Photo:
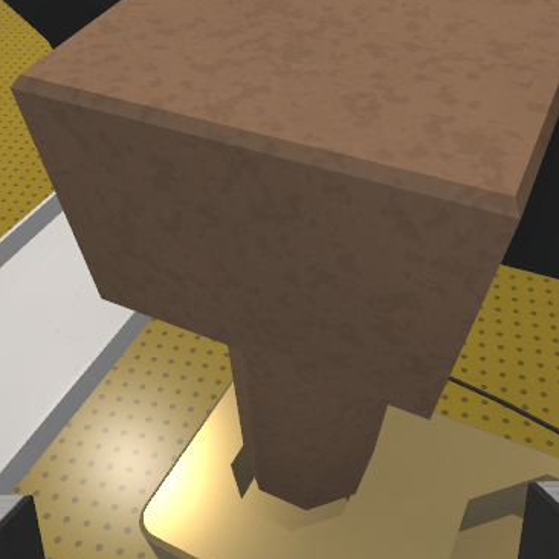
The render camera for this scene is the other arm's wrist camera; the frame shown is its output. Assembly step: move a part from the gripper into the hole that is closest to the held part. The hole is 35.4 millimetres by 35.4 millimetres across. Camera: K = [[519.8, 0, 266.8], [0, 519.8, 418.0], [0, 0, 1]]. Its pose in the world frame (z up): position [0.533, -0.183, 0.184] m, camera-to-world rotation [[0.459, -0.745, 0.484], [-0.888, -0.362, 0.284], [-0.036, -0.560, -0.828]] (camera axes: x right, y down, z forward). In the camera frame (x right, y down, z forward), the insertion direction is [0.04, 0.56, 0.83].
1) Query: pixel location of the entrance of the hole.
(295, 468)
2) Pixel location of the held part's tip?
(308, 451)
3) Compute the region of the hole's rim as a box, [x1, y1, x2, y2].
[232, 417, 358, 528]
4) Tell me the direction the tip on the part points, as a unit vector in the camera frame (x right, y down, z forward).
[0.04, 0.52, 0.86]
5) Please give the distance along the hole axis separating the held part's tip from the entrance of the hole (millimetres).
8.4 mm
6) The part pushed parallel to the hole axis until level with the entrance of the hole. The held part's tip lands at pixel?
(307, 465)
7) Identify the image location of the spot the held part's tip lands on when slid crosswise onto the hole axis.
(295, 454)
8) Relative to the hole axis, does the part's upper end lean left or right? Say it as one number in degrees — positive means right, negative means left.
0
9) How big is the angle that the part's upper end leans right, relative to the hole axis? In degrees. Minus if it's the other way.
0
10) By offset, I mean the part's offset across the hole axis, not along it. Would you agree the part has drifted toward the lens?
No
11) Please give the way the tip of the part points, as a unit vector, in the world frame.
[0.05, 0.02, -1.00]
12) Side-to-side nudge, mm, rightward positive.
-3.4 mm
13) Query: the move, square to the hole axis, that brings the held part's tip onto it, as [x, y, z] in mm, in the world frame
[-2.4, 2.7, 0.0]
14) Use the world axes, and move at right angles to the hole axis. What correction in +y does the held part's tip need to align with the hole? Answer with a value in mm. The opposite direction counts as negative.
+2.7
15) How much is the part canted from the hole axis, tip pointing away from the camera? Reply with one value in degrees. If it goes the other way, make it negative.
+3
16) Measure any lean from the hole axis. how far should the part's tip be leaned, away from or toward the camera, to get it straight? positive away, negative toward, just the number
-3°
